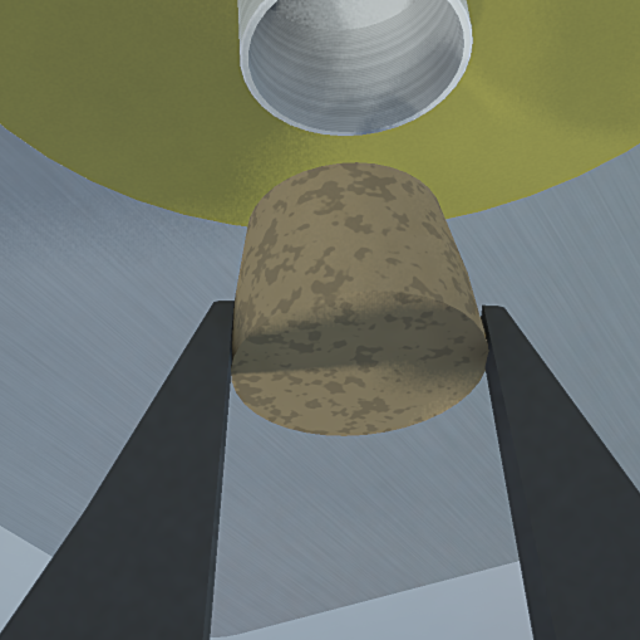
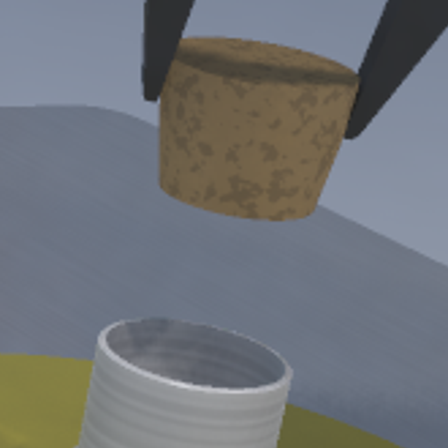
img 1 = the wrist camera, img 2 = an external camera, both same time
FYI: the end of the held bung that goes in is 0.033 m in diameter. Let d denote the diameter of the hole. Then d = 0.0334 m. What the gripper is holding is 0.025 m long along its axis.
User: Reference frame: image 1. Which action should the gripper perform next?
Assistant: Move the held bung 4.4 mm to the right and 7.0 mm toward the viewer. Then push it straight in.
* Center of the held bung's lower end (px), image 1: (344, 229)
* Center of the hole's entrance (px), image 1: (356, 55)
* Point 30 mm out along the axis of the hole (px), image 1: (372, 203)
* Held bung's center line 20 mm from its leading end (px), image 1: (356, 341)
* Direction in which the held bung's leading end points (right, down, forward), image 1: [-0.05, -0.82, 0.58]
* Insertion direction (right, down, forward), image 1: [-0.04, -0.82, 0.58]
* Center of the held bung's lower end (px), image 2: (236, 194)
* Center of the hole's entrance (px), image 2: (195, 353)
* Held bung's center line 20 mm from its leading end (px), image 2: (257, 87)
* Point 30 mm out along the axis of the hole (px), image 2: (226, 197)
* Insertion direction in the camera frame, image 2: [-0.14, 0.92, 0.37]
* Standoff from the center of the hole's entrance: 28.5 mm
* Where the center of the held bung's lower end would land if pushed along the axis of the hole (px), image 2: (206, 340)
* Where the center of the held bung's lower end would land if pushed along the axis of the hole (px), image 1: (331, 92)
